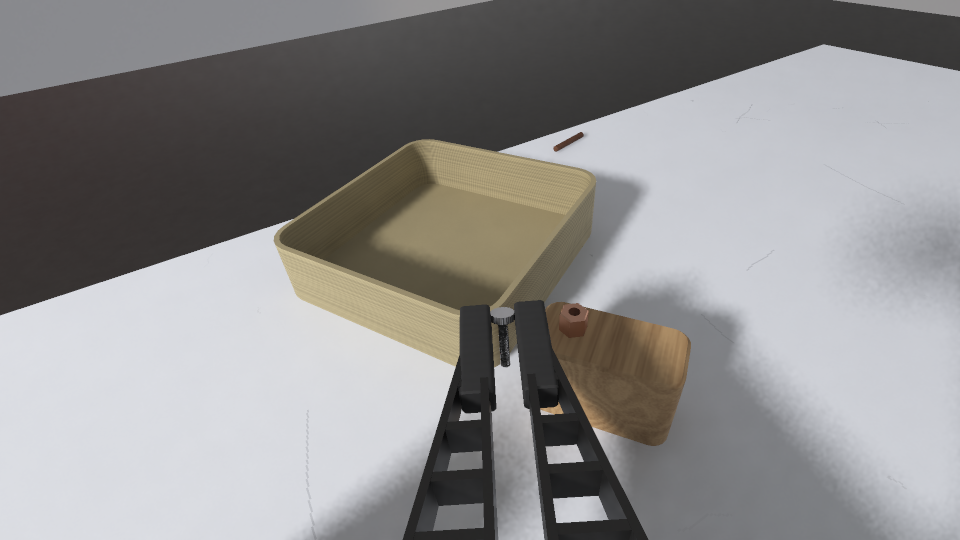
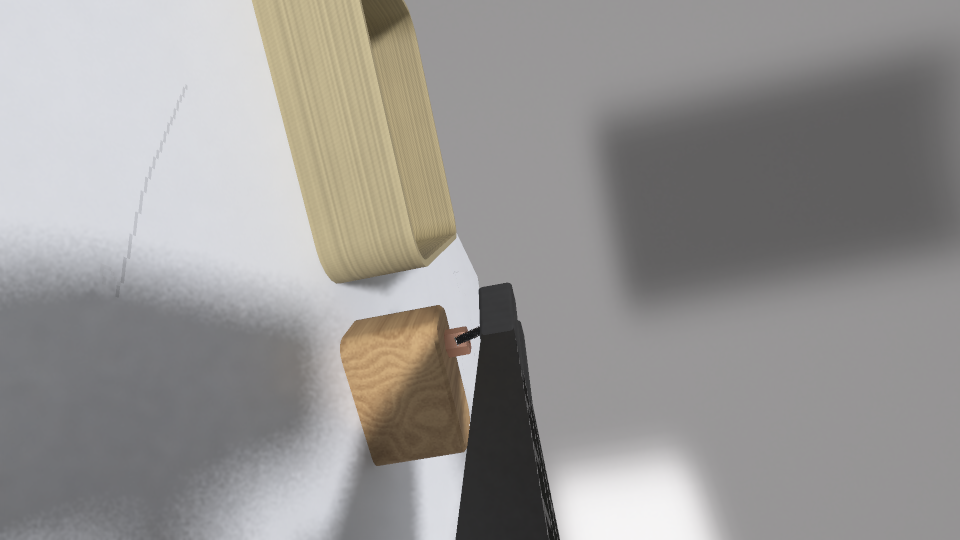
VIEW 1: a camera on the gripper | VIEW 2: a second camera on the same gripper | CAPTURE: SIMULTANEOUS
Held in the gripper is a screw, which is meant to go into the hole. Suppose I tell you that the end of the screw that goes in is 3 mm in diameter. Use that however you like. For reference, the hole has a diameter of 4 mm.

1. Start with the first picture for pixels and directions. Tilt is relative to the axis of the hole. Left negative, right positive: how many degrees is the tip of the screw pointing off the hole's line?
3°
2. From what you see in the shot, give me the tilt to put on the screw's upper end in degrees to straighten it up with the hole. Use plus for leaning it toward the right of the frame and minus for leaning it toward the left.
3°
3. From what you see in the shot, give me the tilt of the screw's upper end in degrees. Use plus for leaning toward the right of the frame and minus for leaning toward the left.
-3°
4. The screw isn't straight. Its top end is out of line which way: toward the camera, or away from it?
away
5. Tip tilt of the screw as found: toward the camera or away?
As found, the tip is tilted 18° toward the camera.
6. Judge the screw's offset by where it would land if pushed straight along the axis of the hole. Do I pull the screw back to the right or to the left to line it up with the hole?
right
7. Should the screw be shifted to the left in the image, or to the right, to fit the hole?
It should be shifted to the right.
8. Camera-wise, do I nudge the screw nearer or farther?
farther
